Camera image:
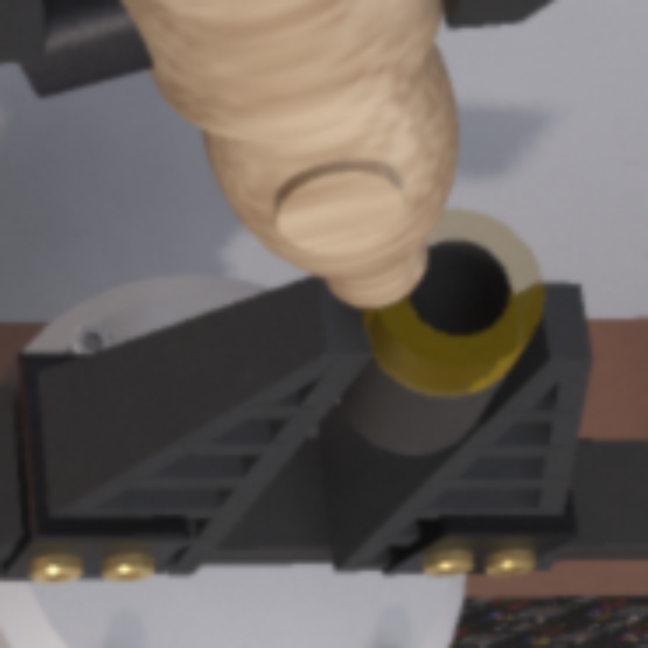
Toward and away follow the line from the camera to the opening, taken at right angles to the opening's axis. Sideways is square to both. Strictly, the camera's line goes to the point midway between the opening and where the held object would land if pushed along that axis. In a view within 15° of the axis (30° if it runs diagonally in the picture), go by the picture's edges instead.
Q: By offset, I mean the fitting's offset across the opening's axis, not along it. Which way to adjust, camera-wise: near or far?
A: Far.

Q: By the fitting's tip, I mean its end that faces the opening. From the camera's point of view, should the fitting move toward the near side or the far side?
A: Toward the far side.

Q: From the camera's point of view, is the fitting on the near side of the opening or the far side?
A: The near side.

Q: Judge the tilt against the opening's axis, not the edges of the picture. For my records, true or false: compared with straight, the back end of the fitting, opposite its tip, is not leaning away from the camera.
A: False

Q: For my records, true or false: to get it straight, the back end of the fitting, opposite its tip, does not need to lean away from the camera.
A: True

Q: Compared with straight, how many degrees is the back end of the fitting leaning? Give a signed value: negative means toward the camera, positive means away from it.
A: +2°

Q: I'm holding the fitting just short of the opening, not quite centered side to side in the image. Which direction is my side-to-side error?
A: Leftward.

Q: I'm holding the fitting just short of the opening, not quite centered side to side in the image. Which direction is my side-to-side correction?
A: Rightward.

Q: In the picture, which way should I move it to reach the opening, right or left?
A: right

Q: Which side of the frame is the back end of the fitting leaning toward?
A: Left

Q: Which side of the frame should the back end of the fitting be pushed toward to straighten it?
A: Right

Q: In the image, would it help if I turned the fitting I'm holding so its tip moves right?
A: No
